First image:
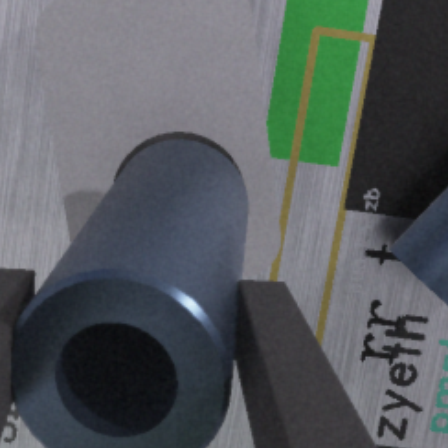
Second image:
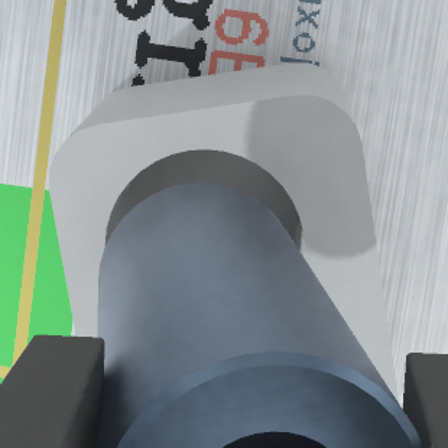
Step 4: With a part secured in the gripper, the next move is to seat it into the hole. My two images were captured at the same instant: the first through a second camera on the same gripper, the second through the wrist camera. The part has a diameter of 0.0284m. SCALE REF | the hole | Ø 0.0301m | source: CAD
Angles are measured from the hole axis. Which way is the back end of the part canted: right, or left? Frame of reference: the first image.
It's canted left.

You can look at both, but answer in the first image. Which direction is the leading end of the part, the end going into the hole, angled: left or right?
right

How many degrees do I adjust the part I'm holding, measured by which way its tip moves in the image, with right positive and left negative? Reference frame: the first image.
-8.2°

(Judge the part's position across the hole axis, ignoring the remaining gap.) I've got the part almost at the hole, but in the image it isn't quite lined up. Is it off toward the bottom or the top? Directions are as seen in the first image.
top

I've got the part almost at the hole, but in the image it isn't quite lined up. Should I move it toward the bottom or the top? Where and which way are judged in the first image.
bottom

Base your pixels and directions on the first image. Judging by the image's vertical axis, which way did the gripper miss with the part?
Up

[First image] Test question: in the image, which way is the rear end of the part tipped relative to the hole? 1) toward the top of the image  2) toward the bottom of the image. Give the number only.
2

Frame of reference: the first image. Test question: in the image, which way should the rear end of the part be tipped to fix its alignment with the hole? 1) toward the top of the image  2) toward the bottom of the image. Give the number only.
1

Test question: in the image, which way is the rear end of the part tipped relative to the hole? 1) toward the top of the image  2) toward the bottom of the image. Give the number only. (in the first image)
2
